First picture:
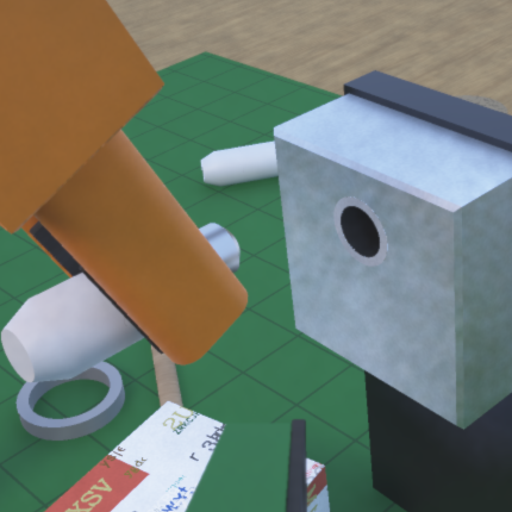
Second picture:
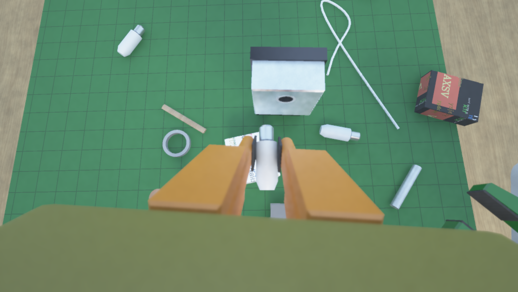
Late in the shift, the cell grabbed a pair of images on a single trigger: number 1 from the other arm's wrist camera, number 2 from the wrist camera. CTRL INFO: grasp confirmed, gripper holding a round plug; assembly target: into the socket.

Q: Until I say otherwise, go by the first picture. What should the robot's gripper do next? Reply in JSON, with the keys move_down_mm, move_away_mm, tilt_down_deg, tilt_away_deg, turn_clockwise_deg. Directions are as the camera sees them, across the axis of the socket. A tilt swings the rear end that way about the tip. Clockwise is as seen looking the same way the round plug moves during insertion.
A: {"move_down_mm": 11.2, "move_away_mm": -11.5, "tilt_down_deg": 0, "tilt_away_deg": 2, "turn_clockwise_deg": 0}
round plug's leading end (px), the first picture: (227, 245)
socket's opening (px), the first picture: (360, 231)
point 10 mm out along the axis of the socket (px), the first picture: (327, 250)
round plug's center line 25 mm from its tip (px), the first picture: (133, 295)
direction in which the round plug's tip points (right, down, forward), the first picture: [0.70, -0.39, 0.60]
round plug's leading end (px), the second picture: (266, 126)
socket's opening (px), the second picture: (285, 99)
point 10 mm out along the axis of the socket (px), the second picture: (285, 110)
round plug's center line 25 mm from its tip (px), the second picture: (266, 156)
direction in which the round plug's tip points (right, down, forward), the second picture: [0.00, -0.98, 0.21]
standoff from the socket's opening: 24.5 mm
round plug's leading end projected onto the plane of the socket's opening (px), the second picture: (267, 98)
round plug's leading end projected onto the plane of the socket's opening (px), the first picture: (311, 201)

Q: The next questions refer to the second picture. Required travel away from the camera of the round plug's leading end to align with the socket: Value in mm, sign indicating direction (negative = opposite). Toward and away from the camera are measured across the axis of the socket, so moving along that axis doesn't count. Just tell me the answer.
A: +2.5

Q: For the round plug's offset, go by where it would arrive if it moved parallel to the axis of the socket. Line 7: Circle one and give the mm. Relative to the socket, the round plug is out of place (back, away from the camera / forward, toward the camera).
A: Forward, toward the camera, 2.5 mm
